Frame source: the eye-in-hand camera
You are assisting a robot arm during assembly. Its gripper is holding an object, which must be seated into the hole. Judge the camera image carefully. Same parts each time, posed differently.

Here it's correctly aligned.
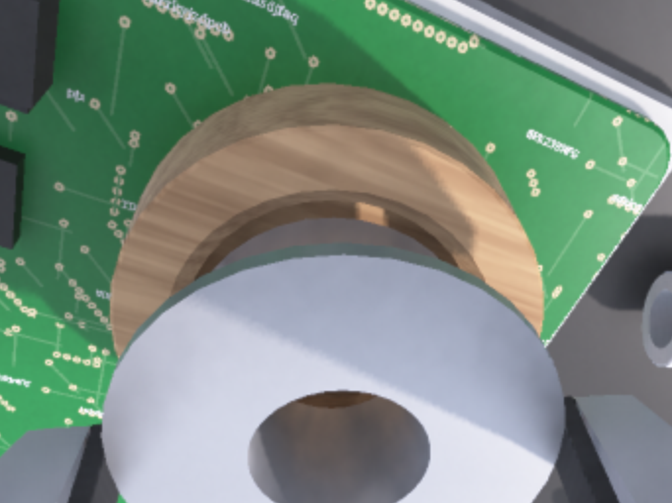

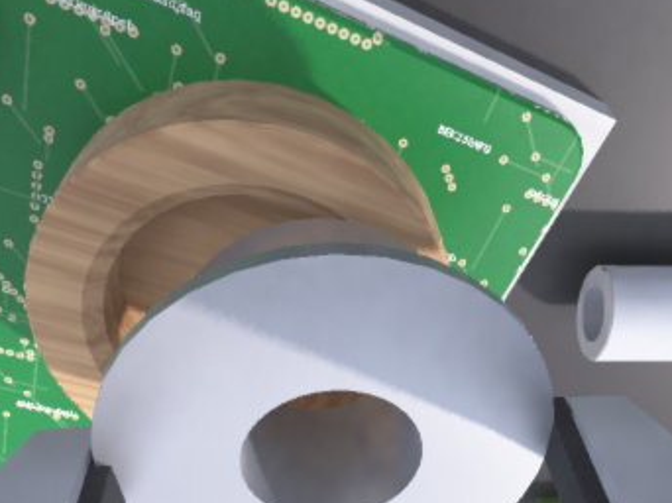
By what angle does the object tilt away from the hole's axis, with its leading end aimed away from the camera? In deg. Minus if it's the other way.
0

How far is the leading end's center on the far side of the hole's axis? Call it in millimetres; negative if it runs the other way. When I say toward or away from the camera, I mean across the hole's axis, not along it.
-1
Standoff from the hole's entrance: 3 mm

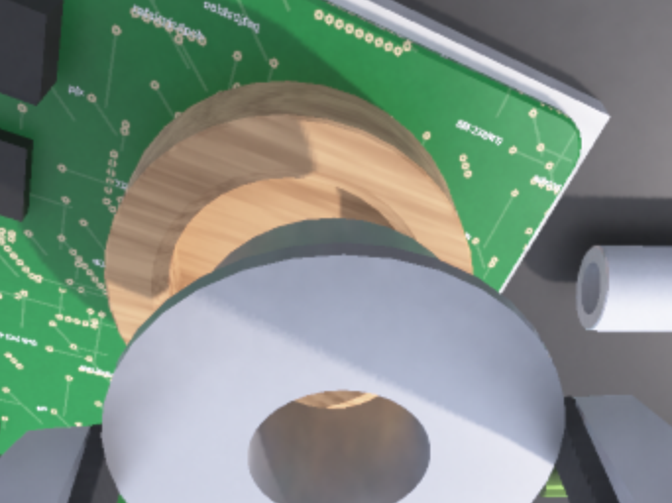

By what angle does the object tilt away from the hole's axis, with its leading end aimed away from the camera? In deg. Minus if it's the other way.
0

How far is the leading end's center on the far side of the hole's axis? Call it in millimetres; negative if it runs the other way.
-5
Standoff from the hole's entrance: 17 mm

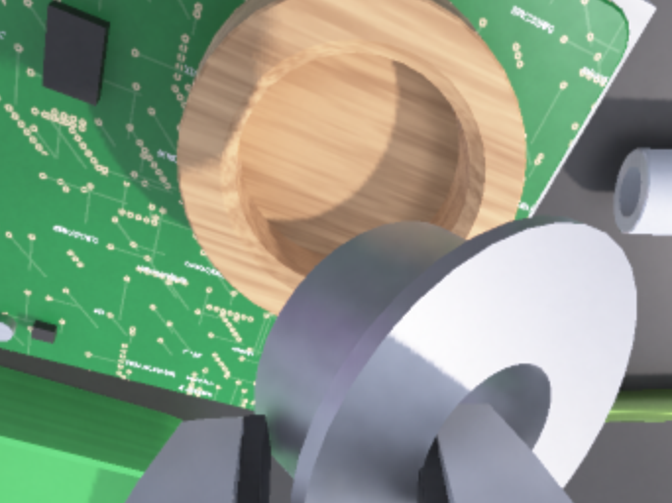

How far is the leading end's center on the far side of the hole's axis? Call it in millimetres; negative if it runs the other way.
+6
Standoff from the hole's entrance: 34 mm

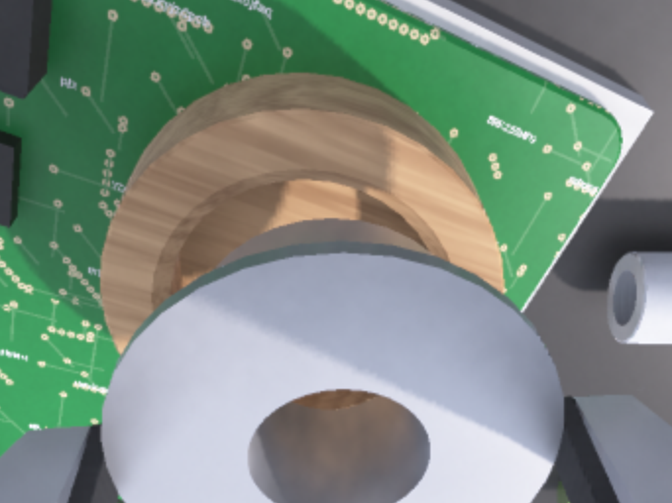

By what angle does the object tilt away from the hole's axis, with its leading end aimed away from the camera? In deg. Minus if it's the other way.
+1

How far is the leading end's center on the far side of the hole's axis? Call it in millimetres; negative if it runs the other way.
-1
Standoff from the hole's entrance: 8 mm

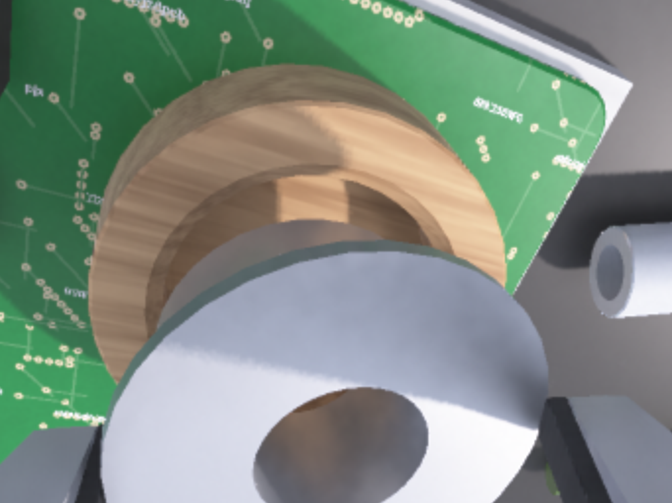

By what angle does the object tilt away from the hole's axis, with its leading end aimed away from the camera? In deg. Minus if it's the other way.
-1

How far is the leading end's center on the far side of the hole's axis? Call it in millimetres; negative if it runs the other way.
0
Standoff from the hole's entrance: 5 mm

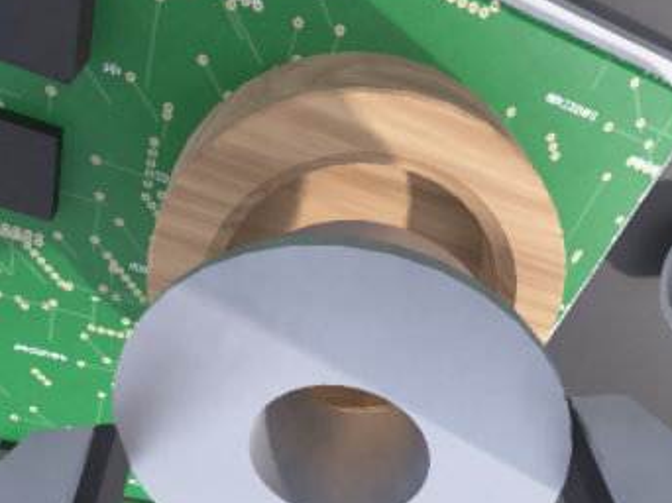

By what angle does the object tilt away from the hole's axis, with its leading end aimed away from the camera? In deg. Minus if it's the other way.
+3

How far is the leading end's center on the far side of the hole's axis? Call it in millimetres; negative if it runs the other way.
+2
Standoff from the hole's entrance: 6 mm

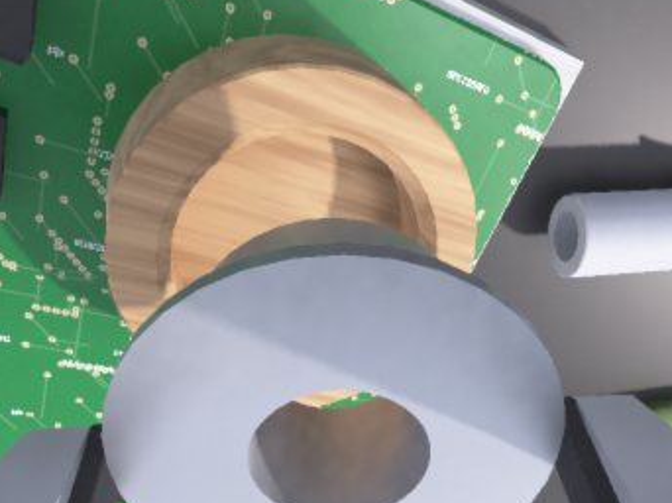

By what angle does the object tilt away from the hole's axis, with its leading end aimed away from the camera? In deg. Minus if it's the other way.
+3

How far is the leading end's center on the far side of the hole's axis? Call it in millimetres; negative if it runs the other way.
0
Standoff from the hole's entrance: 19 mm
